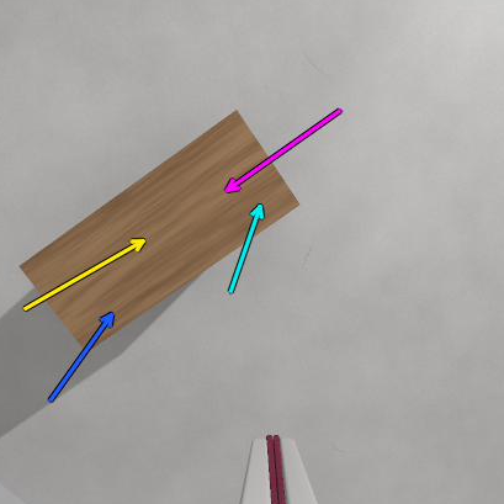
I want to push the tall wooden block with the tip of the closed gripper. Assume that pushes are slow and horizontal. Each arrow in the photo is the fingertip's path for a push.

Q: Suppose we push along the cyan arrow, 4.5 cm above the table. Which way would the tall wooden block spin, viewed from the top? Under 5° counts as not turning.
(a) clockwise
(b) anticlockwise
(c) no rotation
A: b

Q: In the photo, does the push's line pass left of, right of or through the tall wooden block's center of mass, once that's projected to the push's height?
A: Right of it

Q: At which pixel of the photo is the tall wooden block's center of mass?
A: [172, 226]

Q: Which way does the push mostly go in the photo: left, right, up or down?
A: up

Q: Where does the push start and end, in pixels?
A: From [230, 291] to [260, 206]
